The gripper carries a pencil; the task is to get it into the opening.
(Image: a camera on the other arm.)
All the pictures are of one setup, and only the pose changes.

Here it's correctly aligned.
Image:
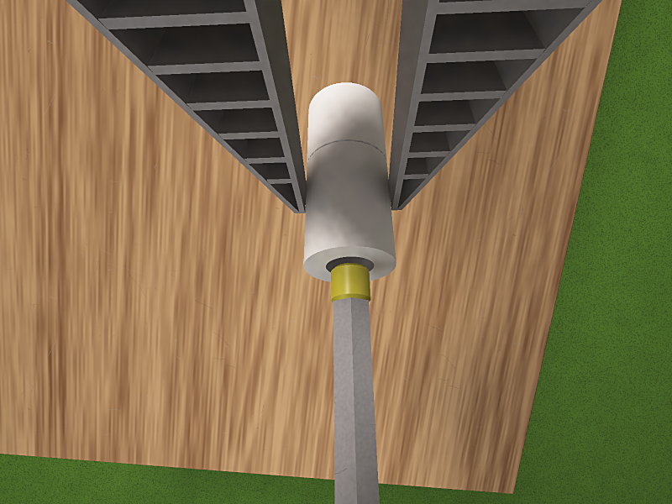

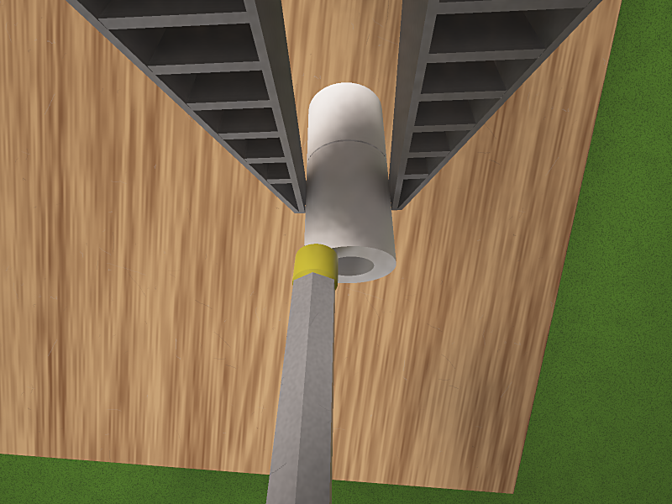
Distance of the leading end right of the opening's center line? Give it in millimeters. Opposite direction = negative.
-9
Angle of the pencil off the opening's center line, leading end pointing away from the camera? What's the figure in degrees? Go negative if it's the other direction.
18

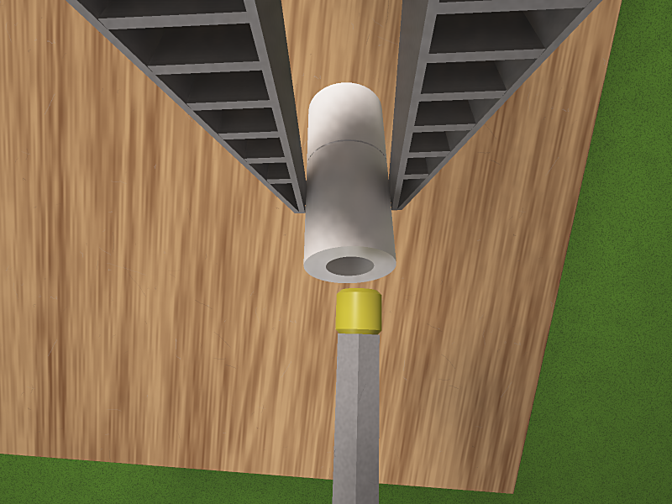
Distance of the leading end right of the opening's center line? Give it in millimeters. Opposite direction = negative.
2
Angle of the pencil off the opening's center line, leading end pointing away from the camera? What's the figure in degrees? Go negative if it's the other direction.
-12

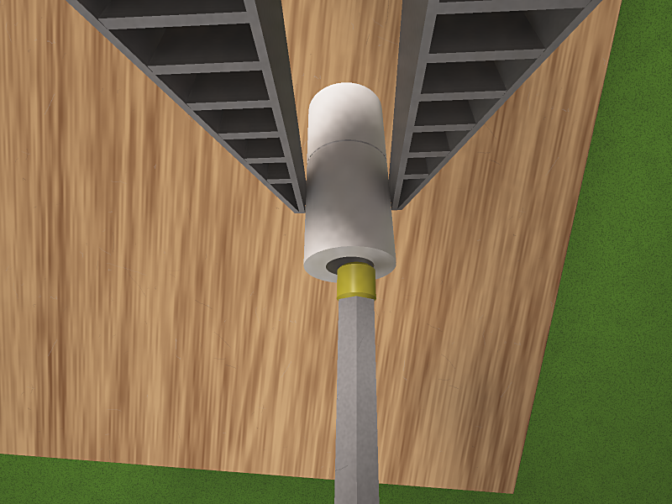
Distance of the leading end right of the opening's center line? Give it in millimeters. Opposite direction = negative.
2
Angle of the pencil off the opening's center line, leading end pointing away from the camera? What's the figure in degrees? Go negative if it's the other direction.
0

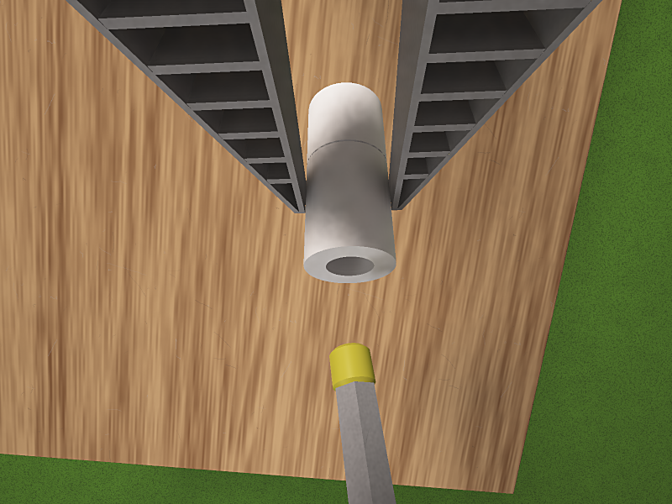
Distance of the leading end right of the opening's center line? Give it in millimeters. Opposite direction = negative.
-1
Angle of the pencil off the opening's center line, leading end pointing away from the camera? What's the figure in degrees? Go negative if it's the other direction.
14

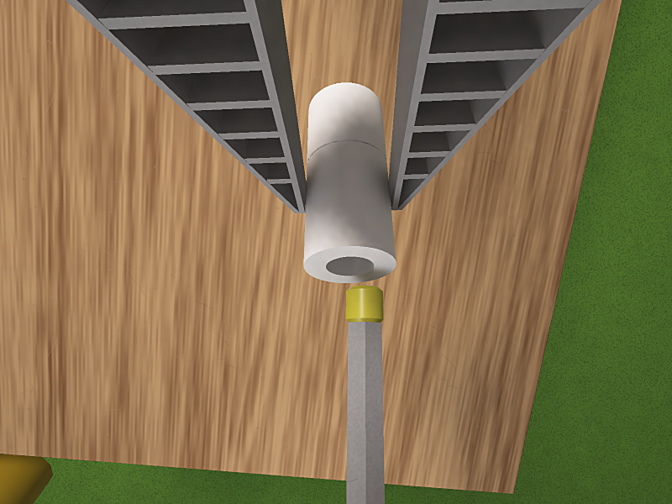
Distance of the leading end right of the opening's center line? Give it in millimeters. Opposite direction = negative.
4
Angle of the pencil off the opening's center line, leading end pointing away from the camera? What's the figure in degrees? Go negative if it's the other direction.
-10

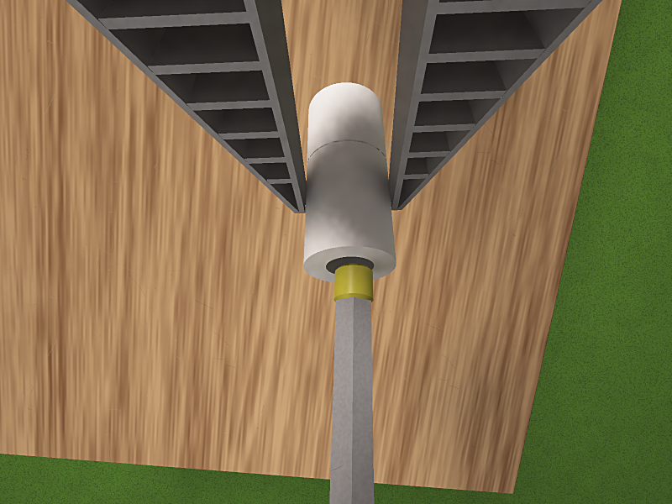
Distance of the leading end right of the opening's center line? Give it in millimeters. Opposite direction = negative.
1
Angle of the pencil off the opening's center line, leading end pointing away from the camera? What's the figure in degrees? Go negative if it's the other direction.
1

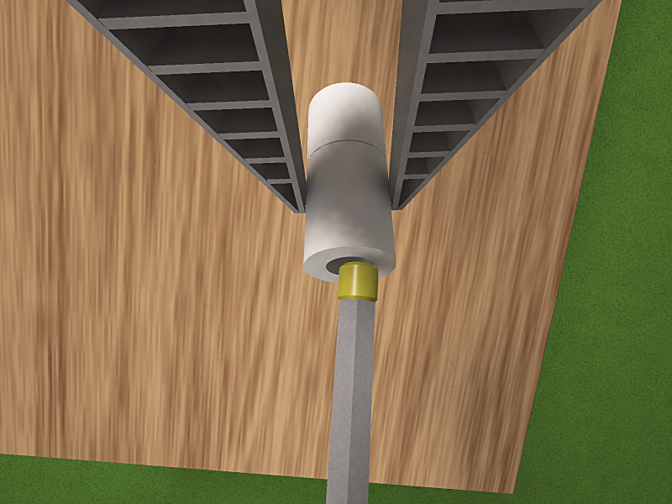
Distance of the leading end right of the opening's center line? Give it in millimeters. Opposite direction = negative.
2
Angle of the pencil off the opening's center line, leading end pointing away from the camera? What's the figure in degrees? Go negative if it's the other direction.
-9
